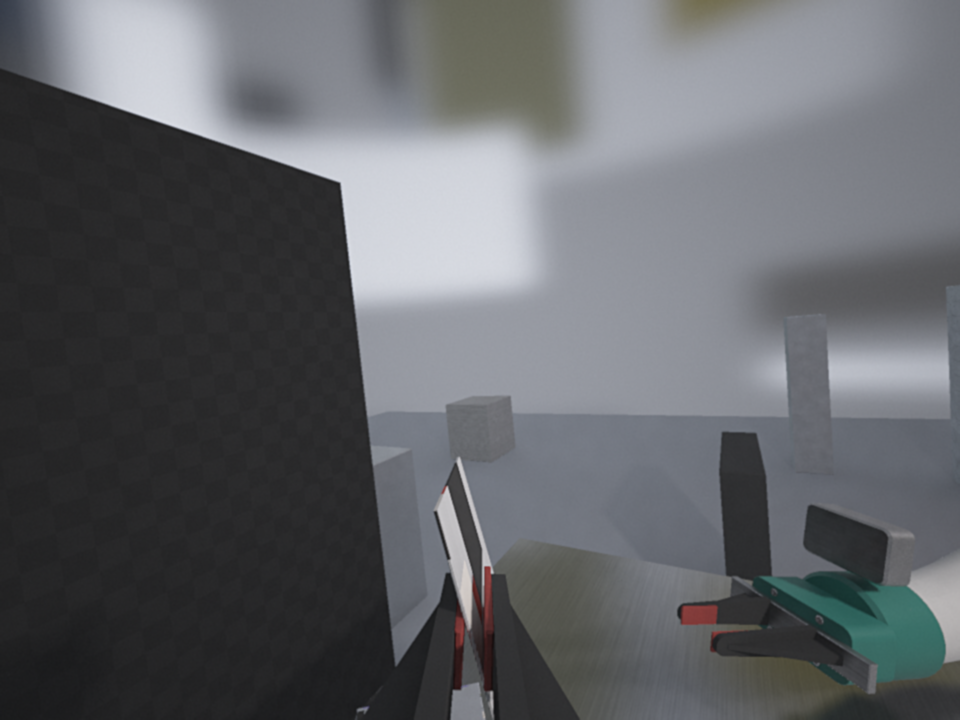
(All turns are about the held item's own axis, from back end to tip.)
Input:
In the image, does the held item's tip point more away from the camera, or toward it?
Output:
Away
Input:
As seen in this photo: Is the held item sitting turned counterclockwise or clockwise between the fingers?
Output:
Counterclockwise
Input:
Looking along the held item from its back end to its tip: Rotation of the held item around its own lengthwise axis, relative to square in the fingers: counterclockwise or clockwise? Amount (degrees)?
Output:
Counterclockwise, 18 deg
